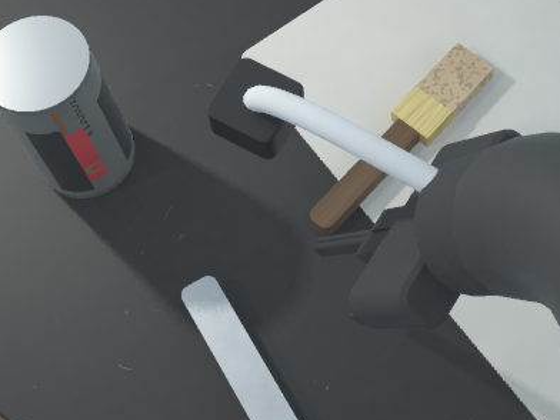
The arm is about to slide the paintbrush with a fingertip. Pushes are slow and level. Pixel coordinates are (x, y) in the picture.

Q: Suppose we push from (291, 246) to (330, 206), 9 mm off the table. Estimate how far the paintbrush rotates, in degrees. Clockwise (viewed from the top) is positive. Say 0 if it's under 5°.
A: 0
